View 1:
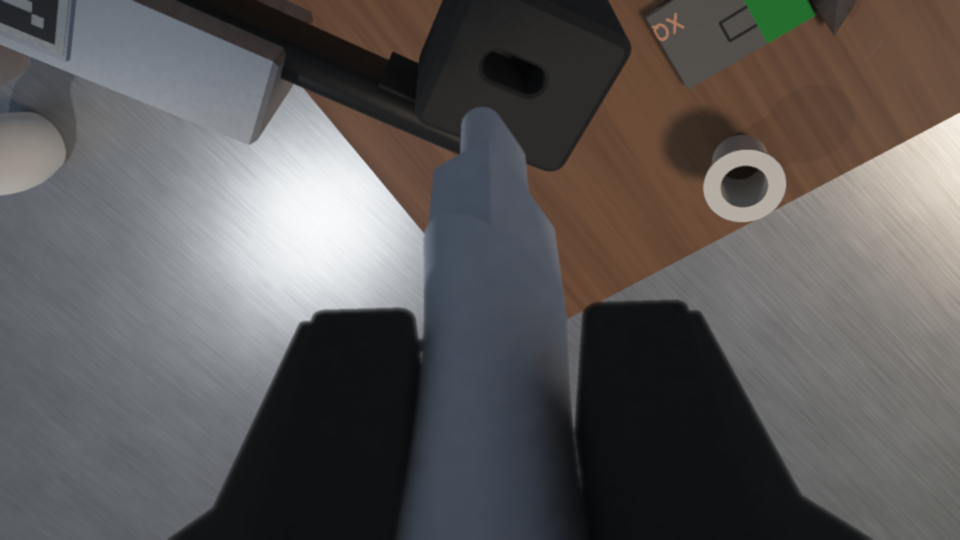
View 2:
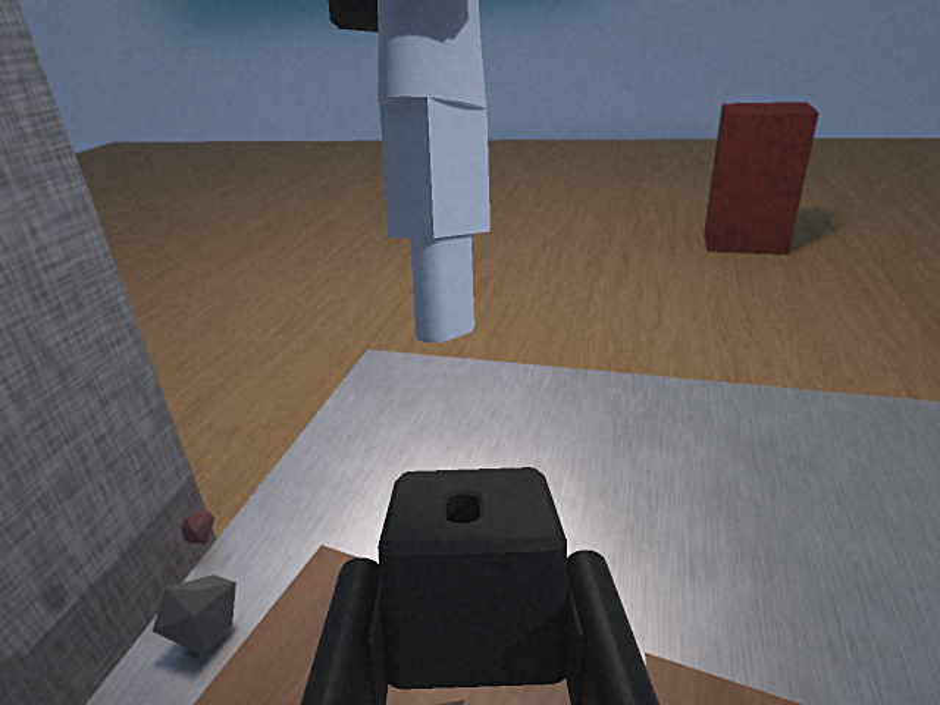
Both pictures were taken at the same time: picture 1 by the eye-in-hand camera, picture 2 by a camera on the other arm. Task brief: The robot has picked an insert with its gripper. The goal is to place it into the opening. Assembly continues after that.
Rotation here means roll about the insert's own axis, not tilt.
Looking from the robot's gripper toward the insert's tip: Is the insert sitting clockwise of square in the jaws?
No
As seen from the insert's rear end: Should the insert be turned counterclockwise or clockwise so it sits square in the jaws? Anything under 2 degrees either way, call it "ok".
Clockwise
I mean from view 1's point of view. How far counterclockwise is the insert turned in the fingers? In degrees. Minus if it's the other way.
31
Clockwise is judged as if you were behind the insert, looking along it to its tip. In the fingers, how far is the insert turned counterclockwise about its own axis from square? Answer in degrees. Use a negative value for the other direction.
31
